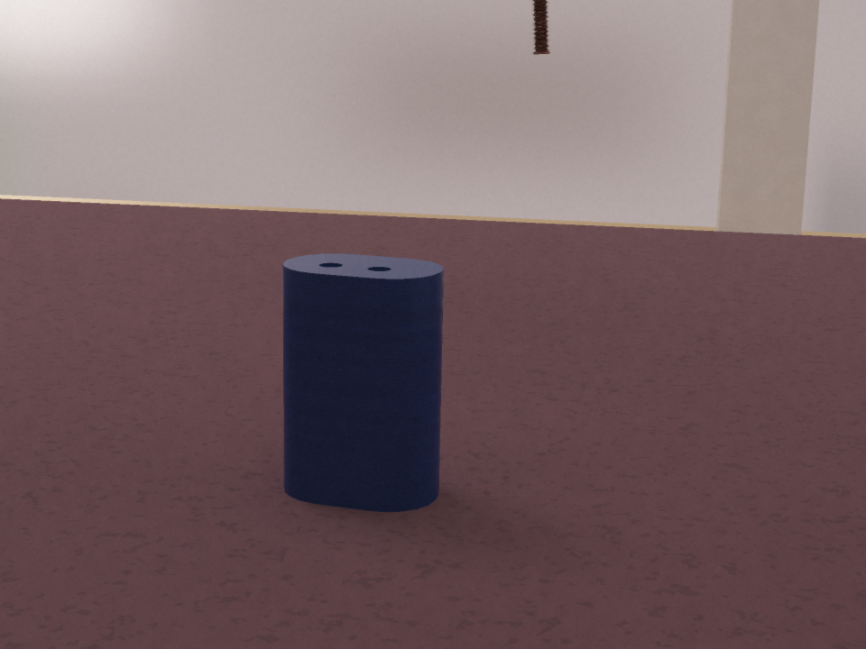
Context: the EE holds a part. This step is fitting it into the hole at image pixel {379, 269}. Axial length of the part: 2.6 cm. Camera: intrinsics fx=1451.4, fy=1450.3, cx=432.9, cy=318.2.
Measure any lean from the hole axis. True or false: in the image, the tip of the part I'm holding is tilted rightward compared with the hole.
True
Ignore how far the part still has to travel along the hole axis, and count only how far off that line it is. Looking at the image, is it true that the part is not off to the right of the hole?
No
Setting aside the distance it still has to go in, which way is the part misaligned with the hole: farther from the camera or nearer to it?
Farther
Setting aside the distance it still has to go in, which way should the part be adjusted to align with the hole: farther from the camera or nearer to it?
Nearer
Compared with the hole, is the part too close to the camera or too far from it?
Too far
